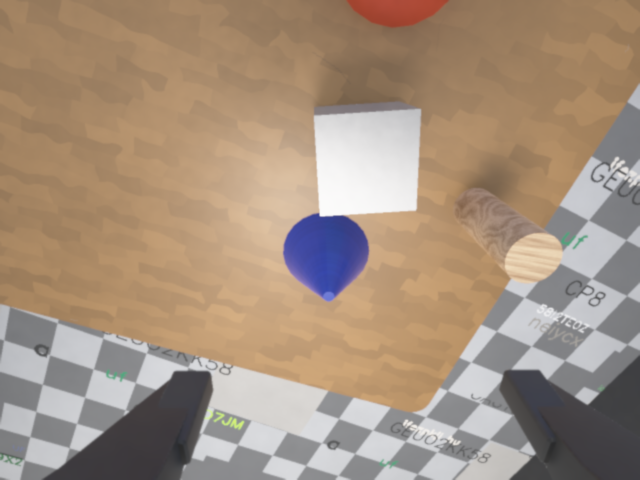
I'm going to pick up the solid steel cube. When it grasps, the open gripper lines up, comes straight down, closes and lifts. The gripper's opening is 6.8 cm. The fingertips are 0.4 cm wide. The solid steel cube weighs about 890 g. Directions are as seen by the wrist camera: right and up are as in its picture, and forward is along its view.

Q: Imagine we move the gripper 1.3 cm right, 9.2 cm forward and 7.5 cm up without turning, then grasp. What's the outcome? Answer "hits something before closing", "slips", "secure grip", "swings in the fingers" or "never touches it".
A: secure grip

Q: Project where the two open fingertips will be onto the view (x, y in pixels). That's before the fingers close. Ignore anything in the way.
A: (294, 152) and (435, 153)

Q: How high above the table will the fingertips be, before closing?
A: 4.4 cm

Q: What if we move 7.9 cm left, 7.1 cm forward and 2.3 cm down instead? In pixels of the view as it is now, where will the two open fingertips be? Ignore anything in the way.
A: (75, 372) and (235, 371)

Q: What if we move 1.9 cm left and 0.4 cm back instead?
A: (124, 387) and (425, 386)

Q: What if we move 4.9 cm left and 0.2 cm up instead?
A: (3, 371) and (293, 370)
